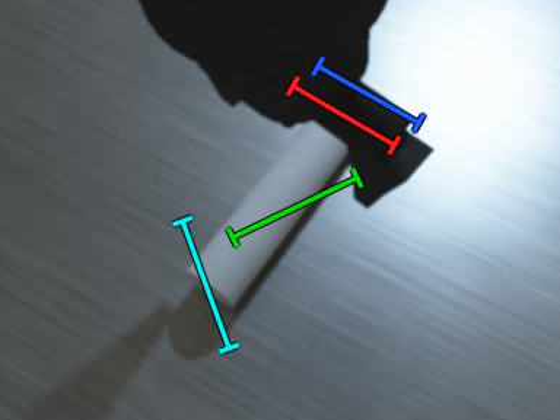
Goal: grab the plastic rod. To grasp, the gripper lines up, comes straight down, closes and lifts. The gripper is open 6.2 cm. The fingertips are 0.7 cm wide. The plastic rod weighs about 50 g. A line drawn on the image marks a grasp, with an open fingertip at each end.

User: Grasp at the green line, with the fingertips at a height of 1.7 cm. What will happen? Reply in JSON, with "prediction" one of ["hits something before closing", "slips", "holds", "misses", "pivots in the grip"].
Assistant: {"prediction": "hits something before closing"}
